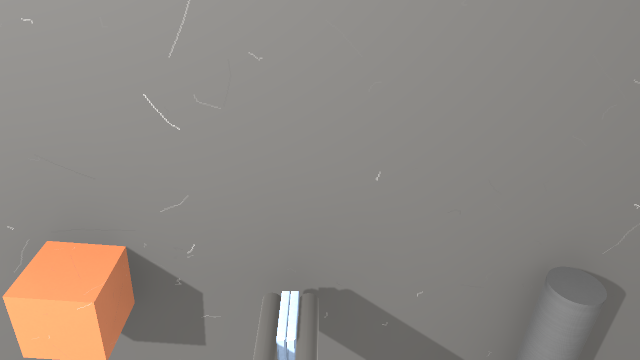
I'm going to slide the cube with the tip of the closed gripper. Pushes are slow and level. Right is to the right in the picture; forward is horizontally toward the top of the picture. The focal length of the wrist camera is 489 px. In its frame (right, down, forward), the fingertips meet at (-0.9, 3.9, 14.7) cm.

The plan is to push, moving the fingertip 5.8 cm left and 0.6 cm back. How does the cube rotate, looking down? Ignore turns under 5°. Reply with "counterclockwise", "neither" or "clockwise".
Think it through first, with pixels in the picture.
The push goes from (291, 309) to (102, 322).
In the picture, it goes mostly left.
The center of mass is at (76, 300). Projected to the push's height, it's at (78, 296).
The push's line passes below the center of mass.
Pushing left, below the center of mass, turns it clockwise.
Answer: clockwise
